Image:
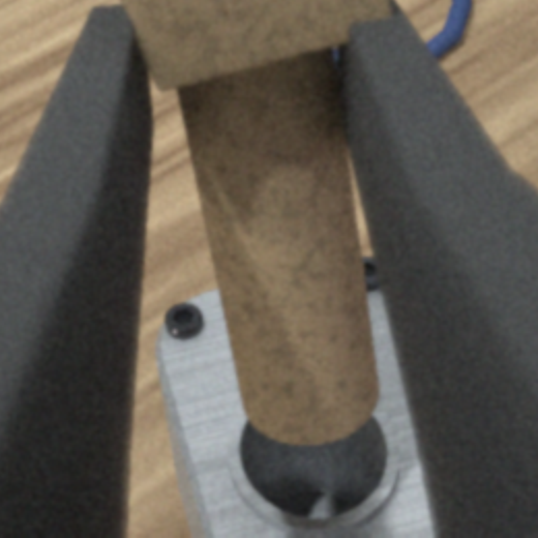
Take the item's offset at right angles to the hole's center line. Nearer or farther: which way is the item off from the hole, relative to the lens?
Farther

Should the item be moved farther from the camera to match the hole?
No

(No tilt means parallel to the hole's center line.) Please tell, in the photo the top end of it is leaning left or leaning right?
left

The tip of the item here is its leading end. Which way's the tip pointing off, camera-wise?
Toward the camera.
